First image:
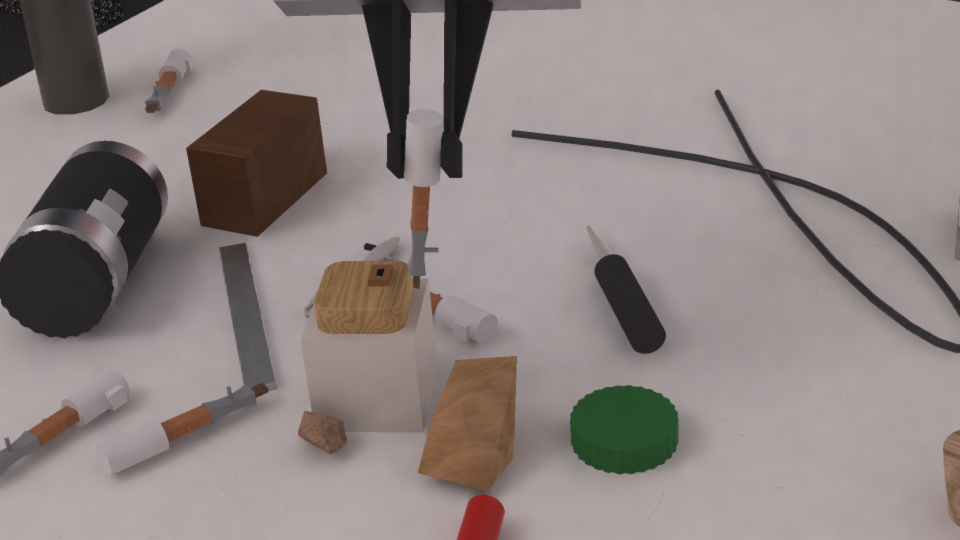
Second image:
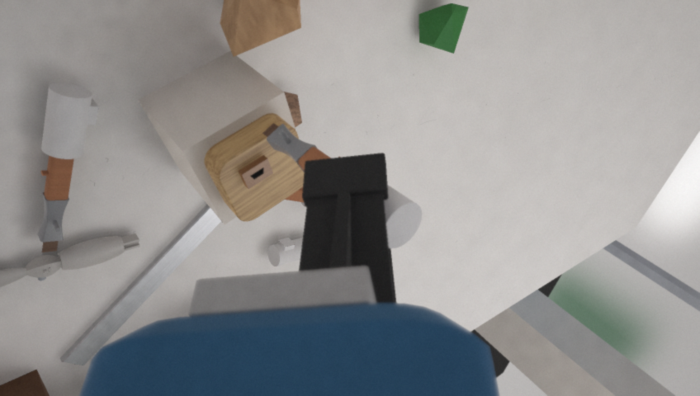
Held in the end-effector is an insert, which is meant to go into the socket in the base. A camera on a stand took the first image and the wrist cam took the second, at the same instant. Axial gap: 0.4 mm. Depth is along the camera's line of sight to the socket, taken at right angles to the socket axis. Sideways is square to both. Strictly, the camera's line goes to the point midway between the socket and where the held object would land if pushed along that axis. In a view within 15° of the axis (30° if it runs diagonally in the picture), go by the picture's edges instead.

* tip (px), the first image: (415, 285)
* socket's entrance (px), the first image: (380, 272)
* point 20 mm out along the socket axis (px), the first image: (375, 233)
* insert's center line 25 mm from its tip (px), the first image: (418, 236)
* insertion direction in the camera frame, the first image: [0.07, 0.85, 0.52]
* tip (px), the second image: (269, 130)
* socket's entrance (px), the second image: (258, 174)
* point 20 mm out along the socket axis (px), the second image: (283, 199)
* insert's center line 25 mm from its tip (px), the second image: (301, 153)
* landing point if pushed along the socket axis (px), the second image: (268, 129)
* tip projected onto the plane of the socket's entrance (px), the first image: (416, 286)

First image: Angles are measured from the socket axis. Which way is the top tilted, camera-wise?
Toward the camera.

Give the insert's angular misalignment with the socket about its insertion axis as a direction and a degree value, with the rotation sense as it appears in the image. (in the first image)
anticlockwise 12.8 deg

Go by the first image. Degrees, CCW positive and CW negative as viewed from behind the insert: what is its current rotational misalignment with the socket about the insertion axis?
12.8°

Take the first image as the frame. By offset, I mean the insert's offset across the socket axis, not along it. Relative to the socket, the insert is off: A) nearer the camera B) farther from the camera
A

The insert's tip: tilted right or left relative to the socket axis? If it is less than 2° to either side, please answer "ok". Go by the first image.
left

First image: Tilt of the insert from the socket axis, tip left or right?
left

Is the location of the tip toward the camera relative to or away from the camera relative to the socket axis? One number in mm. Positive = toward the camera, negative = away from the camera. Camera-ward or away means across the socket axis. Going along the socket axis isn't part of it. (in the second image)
12.9

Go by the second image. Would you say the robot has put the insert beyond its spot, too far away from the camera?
No
